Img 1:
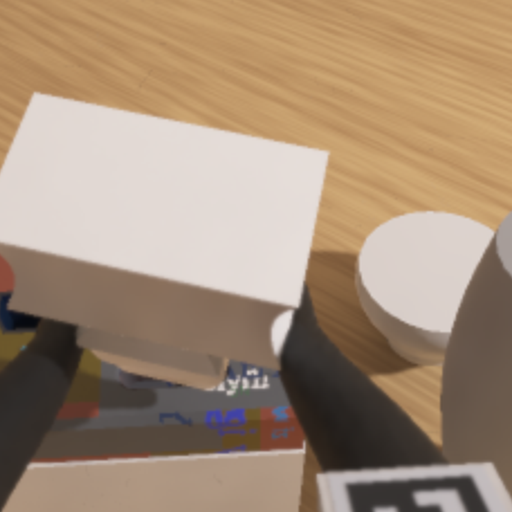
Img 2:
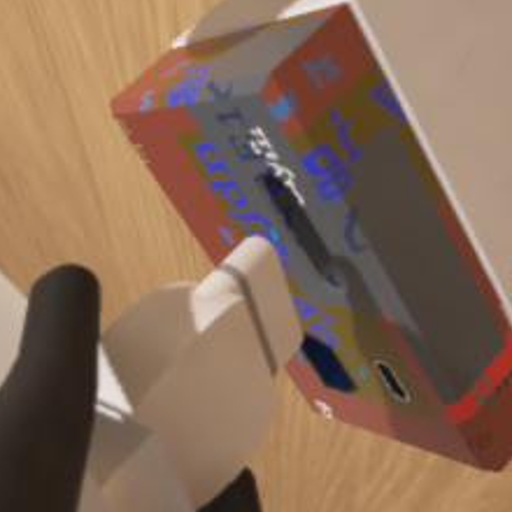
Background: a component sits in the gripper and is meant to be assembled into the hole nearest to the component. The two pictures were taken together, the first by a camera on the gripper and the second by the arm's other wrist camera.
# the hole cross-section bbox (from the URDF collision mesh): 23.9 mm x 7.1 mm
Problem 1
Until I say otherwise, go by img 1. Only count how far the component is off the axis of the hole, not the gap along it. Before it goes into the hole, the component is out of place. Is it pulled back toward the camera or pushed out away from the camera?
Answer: Pulled back
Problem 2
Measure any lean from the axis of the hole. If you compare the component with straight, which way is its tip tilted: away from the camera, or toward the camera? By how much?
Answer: Away from the camera, 9 degrees
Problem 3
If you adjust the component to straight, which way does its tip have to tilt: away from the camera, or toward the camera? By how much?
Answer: Toward the camera, 9 degrees
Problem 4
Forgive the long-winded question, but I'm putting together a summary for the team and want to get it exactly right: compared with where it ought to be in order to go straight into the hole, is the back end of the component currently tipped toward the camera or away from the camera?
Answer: Toward
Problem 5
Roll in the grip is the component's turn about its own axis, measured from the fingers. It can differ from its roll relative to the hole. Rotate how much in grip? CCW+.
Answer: +16°
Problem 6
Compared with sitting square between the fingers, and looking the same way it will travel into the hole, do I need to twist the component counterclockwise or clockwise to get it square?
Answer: counterclockwise
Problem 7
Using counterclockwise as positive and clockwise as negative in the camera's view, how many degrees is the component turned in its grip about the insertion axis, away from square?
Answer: -16°
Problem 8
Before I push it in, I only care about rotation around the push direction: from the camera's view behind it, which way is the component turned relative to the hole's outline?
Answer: Clockwise
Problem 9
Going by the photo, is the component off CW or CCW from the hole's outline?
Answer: It's off 15° CW.
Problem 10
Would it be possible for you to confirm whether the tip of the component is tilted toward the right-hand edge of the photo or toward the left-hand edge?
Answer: It is tilted toward the left-hand edge.
